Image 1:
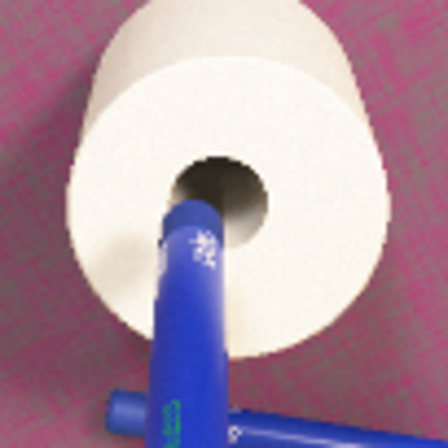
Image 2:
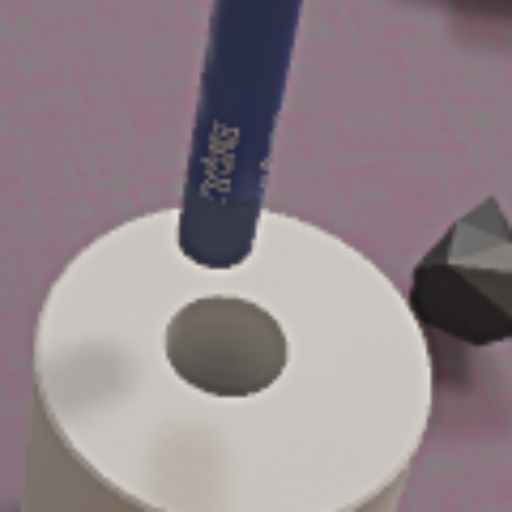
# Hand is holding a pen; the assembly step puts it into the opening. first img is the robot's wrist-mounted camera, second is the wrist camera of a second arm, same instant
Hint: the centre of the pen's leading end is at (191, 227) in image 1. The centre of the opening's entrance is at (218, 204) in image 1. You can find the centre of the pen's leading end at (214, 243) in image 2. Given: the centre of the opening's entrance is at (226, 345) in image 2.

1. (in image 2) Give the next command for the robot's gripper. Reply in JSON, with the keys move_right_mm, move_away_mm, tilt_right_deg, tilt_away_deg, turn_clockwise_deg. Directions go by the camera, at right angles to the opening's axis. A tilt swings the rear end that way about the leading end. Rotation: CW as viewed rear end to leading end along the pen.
{"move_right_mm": 3.8, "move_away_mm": -2.2, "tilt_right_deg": 0, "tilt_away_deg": 0, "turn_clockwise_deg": 0}
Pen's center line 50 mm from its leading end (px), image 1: (188, 364)
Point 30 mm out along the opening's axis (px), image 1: (219, 271)
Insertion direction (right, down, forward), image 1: [-0.01, -0.40, 0.91]
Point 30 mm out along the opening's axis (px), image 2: (257, 193)
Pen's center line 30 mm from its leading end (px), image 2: (244, 73)
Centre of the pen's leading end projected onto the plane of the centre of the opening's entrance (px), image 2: (199, 325)
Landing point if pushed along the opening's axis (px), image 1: (192, 192)
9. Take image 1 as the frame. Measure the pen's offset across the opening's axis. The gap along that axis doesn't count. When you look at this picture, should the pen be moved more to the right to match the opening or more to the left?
right
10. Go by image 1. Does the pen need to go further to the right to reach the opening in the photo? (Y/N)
Y
